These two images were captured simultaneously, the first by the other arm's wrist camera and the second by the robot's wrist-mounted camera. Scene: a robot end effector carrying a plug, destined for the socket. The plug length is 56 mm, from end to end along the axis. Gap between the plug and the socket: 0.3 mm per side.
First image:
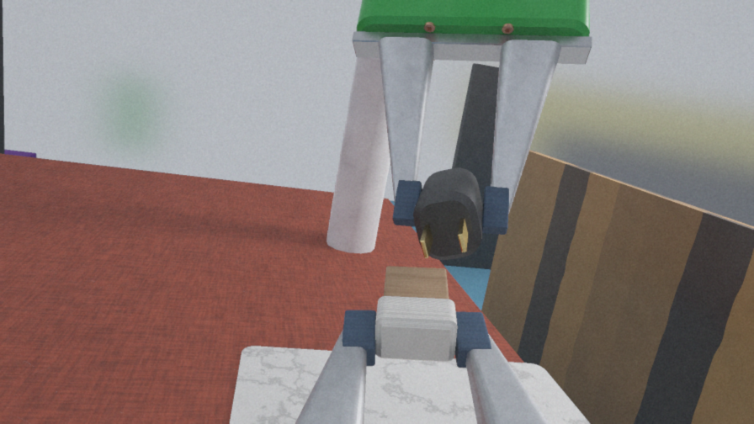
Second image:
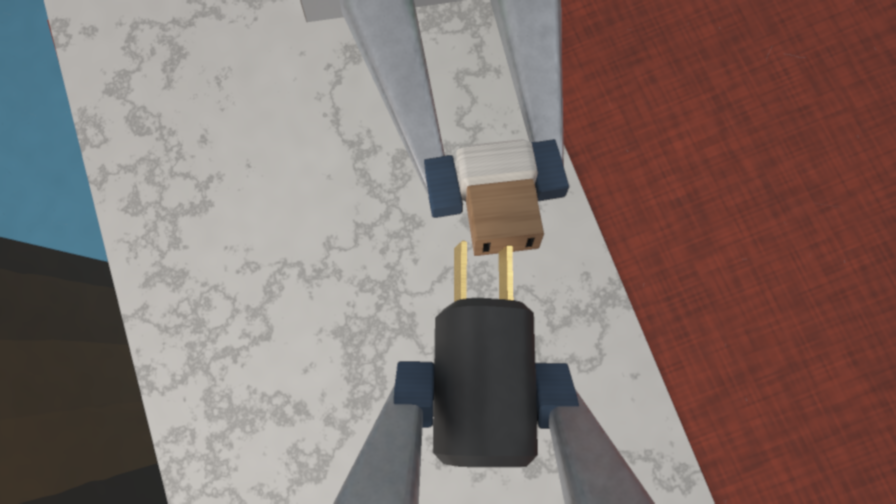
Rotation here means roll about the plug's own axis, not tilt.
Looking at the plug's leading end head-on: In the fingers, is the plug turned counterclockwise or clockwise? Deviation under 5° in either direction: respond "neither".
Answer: Counterclockwise

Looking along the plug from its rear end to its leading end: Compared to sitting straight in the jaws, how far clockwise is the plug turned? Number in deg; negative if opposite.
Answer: 16

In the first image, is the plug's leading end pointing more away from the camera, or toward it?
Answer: Toward
